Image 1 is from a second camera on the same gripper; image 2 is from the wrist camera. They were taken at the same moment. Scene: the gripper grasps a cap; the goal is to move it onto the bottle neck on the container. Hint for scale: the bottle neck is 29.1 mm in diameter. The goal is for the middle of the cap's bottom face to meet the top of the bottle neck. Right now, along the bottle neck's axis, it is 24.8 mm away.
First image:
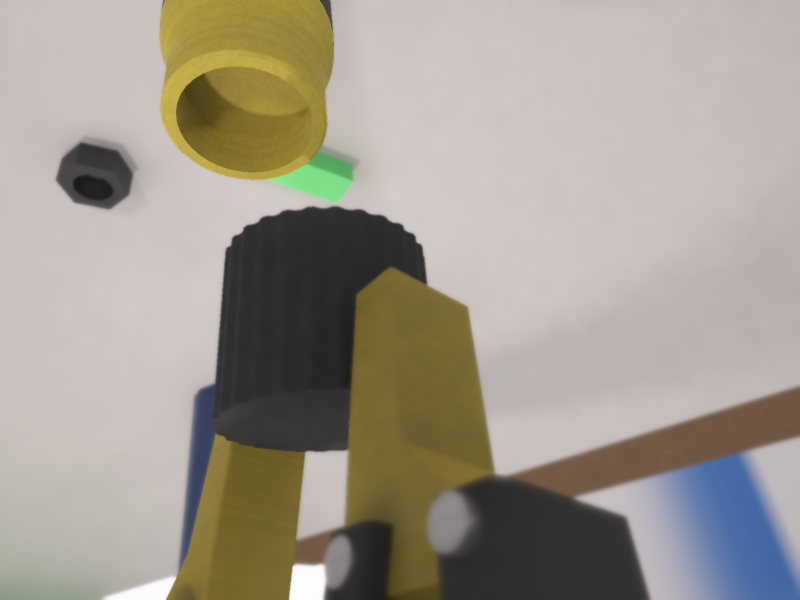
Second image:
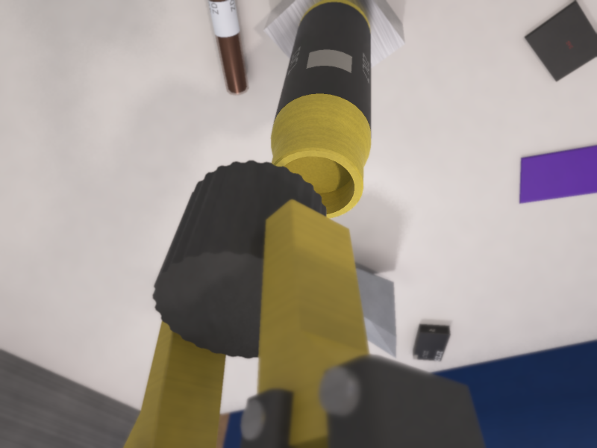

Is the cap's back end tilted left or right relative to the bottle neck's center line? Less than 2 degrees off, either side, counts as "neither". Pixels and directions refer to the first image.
neither

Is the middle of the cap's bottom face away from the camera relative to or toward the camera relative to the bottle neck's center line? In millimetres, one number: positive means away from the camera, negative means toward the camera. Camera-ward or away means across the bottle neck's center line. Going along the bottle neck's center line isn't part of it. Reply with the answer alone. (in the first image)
8.9

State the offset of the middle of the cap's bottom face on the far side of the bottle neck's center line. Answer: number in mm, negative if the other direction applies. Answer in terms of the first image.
8.9

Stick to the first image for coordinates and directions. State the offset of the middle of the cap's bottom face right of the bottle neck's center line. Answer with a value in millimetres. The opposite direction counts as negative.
13.8

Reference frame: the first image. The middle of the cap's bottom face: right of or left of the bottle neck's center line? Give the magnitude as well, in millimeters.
13.8 mm right

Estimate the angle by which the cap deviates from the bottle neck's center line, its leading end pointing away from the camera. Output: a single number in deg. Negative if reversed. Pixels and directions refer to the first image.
-6
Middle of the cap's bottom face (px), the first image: (326, 265)
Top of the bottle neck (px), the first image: (246, 124)
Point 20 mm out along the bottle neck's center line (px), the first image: (242, 208)
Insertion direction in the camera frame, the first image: [-0.11, -0.84, 0.54]
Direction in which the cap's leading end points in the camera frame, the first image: [-0.07, -0.89, 0.46]
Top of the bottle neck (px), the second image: (314, 187)
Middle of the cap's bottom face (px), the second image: (258, 218)
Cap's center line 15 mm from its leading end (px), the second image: (249, 262)
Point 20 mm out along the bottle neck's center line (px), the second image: (308, 237)
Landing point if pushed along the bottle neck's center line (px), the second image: (273, 156)
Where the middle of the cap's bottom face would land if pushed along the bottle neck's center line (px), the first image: (321, 163)
